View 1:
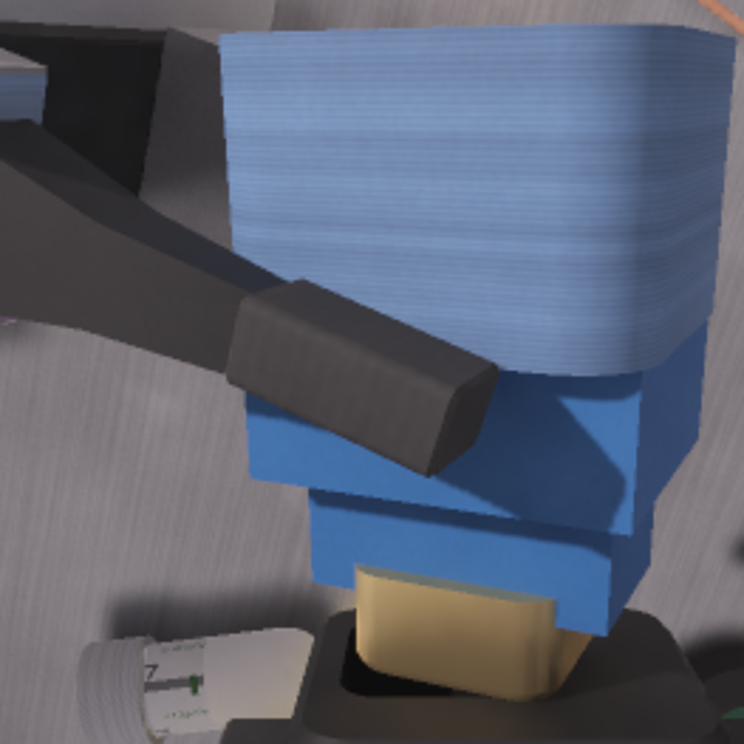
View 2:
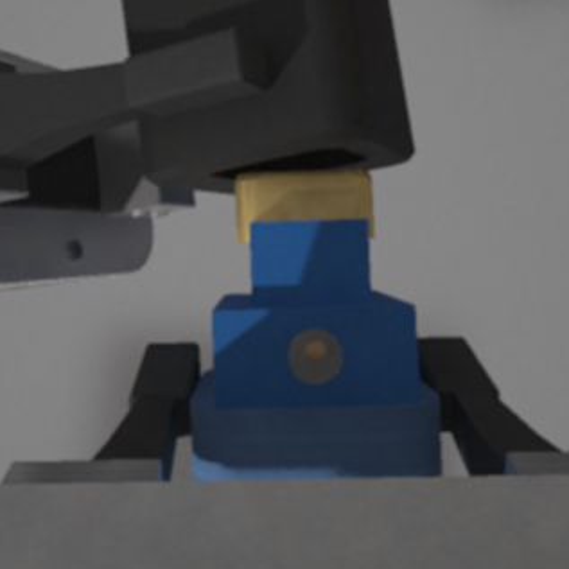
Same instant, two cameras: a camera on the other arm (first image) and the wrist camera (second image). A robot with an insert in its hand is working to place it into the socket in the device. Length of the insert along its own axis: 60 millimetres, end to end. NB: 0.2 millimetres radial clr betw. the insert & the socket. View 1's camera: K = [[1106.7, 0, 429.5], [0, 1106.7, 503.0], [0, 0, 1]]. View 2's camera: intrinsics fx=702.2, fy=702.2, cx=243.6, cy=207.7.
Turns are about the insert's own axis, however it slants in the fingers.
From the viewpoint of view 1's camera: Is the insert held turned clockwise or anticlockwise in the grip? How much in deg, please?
0°
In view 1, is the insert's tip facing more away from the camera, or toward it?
Away
